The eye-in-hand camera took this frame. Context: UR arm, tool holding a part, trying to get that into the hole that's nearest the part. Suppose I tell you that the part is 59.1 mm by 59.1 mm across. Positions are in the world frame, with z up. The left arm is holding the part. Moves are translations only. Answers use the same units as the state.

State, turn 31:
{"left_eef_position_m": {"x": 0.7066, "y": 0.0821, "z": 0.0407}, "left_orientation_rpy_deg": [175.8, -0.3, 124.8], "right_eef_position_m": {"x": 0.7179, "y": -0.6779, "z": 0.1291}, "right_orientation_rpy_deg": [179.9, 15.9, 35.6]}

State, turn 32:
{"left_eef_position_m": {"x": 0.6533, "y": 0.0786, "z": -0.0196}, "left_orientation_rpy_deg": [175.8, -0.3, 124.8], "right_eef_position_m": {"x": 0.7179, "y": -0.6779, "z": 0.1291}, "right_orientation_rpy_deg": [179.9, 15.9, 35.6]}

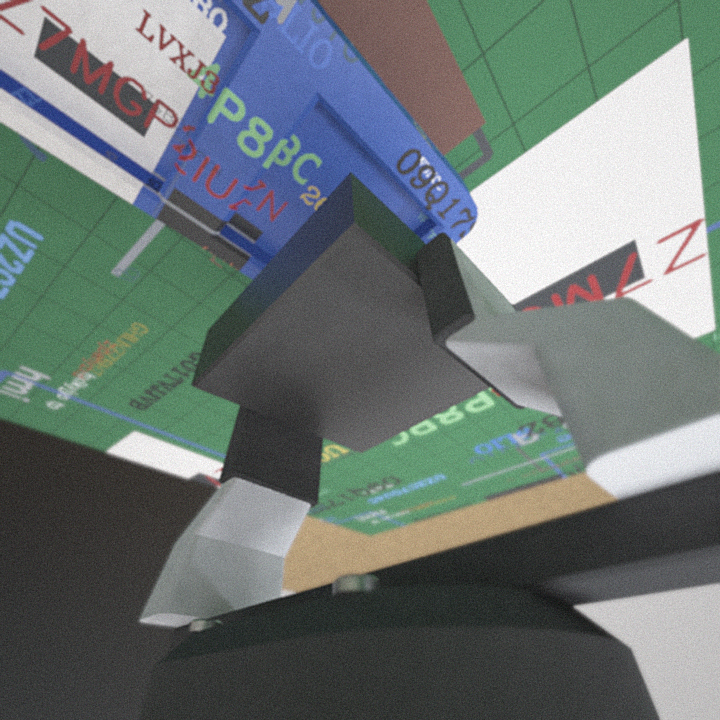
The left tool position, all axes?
{"x": 0.6533, "y": 0.0786, "z": -0.0196}

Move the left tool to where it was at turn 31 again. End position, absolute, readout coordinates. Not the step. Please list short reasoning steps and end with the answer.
Now at {"x": 0.6533, "y": 0.0786, "z": -0.0196}
Move by {"x": 0.0533, "y": 0.0035, "z": 0.0603}
x: 0.6533 + 0.0533 = 0.7066
y: 0.0786 + 0.0035 = 0.0821
z: -0.0196 + 0.0603 = 0.0407
Answer: {"x": 0.7066, "y": 0.0821, "z": 0.0407}
